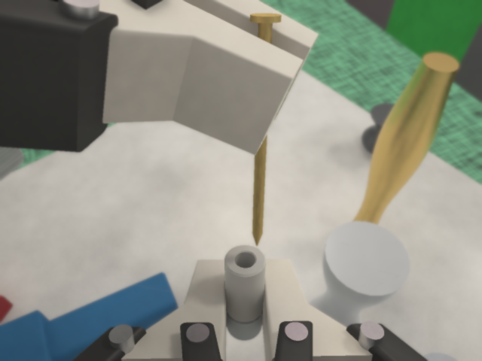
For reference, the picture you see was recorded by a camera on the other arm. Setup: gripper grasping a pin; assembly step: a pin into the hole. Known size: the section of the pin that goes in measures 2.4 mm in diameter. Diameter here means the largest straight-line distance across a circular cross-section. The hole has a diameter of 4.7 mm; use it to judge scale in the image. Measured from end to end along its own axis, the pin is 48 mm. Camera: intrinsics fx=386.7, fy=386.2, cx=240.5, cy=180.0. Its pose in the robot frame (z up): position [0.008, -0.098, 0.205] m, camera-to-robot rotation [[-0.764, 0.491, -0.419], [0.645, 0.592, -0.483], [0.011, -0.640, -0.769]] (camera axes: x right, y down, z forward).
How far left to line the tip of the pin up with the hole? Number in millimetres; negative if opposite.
2.6
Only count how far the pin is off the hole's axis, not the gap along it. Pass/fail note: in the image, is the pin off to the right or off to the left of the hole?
Off to the right
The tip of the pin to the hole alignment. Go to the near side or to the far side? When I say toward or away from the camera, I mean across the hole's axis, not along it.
Near side
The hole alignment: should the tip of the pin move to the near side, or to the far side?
Near side
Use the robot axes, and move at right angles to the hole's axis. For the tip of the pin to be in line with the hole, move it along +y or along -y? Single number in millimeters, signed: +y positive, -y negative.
-0.6
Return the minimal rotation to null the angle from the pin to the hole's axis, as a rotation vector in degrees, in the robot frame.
[-6, 6, 0]
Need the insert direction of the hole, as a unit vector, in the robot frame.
[0.14, 0.18, -0.97]
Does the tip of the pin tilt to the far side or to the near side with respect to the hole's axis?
Near side
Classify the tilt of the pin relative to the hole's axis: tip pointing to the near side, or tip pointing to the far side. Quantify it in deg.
8 degrees to the near side
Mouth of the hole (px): x=245, y=259
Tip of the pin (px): x=256, y=245
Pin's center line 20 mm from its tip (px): x=259, y=166
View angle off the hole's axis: 41 degrees
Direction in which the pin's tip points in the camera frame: [-0.01, 0.87, 0.49]
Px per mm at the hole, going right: 4.4
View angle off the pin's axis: 51 degrees
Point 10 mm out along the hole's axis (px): x=245, y=227
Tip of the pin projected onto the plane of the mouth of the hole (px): x=256, y=253
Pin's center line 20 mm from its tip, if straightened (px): x=259, y=174
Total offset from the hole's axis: 3.1 mm
